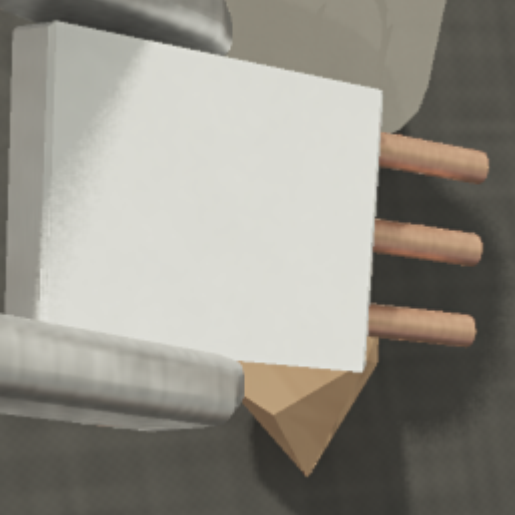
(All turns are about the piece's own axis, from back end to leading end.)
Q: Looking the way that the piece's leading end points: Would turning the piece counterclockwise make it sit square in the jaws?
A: yes
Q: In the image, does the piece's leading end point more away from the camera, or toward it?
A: away
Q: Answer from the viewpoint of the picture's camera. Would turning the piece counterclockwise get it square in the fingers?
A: yes
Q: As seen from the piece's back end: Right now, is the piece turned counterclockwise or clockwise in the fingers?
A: clockwise
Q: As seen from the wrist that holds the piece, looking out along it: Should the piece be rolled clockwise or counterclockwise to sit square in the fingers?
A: counterclockwise
